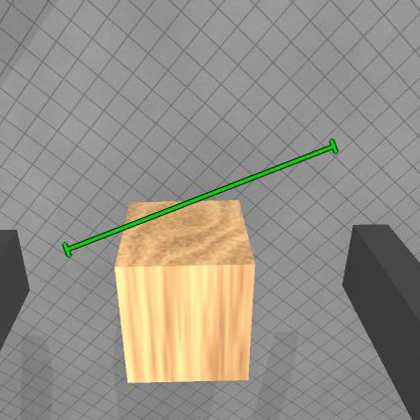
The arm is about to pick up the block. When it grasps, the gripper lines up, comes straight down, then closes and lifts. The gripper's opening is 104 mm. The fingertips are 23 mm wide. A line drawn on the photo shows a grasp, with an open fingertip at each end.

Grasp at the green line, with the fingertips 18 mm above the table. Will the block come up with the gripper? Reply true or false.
false
